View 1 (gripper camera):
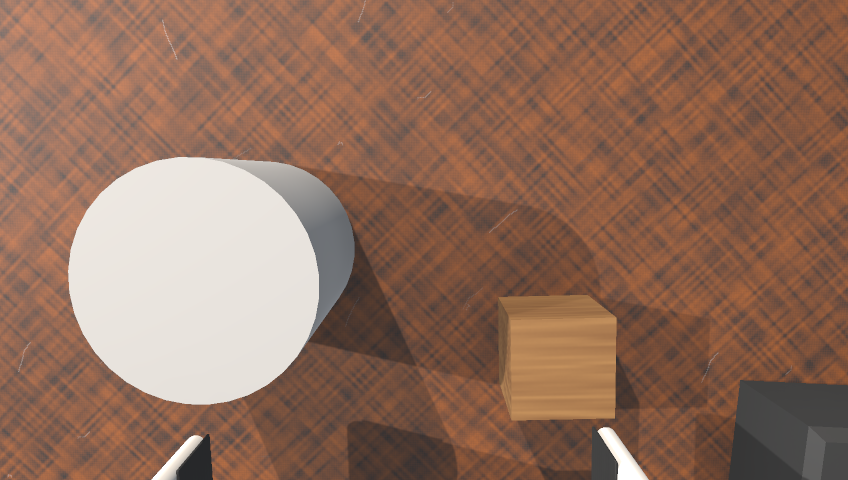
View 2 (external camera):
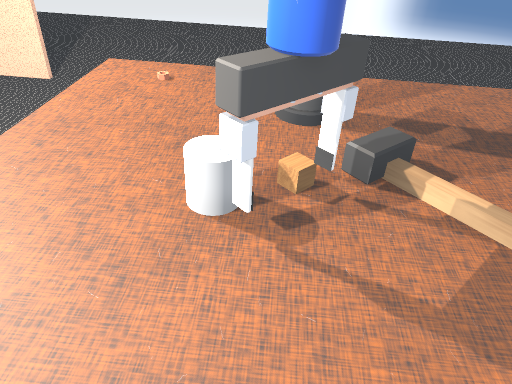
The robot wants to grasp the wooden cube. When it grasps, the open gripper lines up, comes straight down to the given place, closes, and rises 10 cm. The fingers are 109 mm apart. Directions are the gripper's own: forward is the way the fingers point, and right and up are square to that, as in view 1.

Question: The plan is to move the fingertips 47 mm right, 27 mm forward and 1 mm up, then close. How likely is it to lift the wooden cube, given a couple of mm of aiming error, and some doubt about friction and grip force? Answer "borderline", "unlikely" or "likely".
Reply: borderline

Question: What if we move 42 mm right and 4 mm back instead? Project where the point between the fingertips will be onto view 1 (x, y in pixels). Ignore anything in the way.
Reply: [549, 473]
